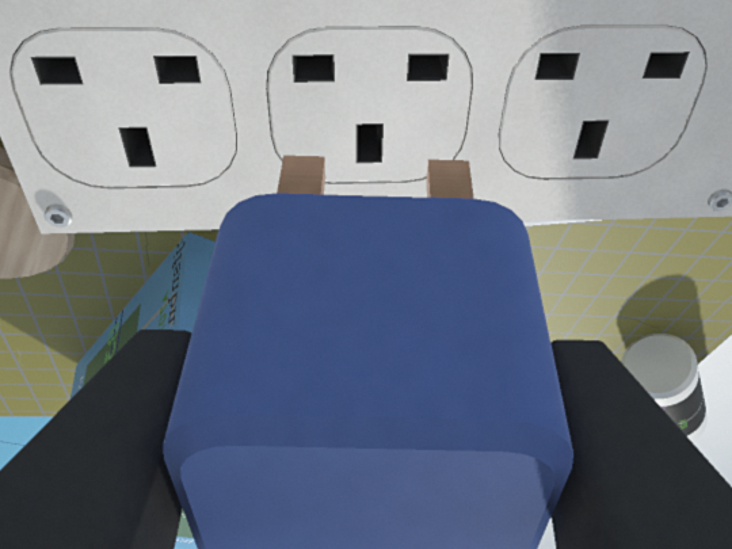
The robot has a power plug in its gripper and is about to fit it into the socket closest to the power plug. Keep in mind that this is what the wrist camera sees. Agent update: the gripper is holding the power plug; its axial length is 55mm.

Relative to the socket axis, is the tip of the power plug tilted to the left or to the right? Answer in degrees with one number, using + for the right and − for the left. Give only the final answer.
4.8
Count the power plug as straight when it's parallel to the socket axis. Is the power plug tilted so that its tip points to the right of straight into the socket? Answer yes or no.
yes
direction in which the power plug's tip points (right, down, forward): [0.01, -0.73, 0.69]
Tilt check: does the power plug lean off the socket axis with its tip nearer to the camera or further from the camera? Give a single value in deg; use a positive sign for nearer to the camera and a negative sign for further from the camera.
-0.7
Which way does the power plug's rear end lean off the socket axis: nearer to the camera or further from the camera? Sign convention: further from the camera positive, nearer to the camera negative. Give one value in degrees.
-0.7
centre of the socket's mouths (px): (370, 112)
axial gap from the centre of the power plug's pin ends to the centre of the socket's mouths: 35.9 mm
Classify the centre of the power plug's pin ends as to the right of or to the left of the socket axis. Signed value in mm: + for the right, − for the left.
-1.2
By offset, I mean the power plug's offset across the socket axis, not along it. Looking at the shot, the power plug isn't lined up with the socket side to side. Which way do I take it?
Right
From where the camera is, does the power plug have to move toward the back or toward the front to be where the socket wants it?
back
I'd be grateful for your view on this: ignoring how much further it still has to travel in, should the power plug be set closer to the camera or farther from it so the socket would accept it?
farther
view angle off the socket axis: 31.3 deg
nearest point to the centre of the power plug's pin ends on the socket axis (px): (383, 226)
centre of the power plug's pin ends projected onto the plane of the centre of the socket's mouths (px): (362, 100)
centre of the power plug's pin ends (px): (375, 214)
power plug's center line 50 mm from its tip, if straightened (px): (404, 488)
